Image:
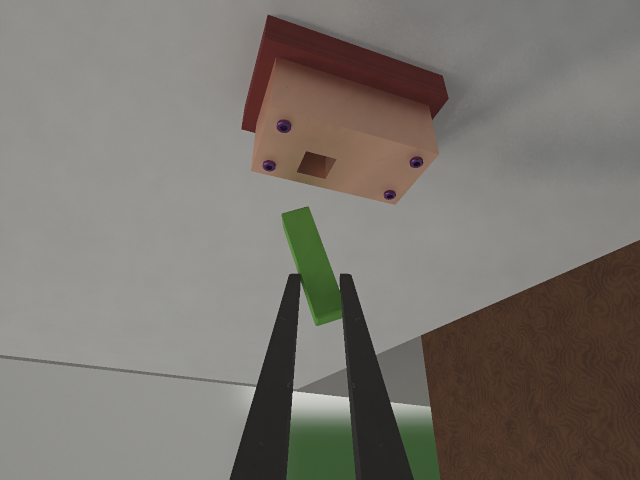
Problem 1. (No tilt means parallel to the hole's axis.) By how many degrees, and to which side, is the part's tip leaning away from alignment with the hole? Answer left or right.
19 degrees, left
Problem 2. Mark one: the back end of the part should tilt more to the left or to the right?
left
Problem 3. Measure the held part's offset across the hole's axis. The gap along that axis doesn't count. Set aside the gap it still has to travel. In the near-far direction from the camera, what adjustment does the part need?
Move it nearer the camera.
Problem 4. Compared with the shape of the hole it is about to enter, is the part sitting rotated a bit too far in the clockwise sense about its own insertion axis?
No
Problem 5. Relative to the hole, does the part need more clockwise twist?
Yes.
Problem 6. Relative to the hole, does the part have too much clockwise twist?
No.
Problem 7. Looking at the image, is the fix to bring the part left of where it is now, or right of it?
The fix is to bring it right.
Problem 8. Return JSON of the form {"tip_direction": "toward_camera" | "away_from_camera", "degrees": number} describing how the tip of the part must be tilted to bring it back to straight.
{"tip_direction": "away_from_camera", "degrees": 6}
